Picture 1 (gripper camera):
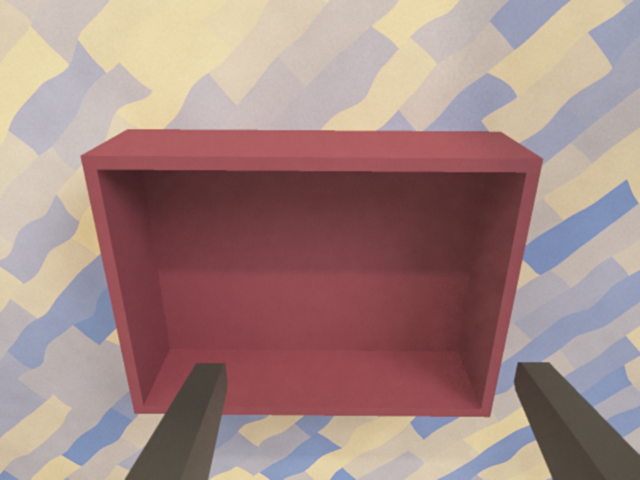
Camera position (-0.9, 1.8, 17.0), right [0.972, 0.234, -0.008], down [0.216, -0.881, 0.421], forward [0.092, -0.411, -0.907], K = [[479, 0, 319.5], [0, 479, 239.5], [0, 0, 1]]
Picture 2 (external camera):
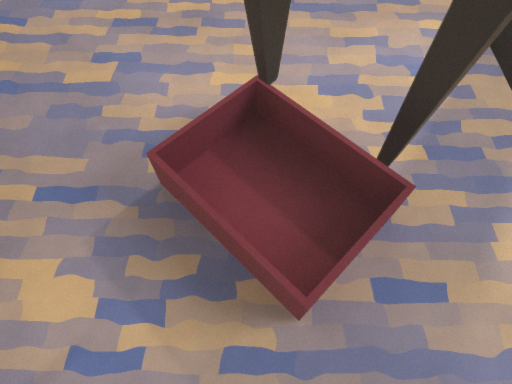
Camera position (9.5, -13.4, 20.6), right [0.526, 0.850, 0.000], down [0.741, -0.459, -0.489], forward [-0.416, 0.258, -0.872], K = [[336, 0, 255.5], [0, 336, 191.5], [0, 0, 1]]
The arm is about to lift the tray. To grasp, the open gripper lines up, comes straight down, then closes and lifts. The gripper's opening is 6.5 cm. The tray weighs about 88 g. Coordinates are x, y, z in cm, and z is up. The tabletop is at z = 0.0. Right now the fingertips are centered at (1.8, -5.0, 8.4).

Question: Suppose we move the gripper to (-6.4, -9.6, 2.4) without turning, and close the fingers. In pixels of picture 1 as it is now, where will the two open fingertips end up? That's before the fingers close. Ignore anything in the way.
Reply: (12, 317) and (190, 316)

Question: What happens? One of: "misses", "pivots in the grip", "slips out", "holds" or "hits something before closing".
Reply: holds
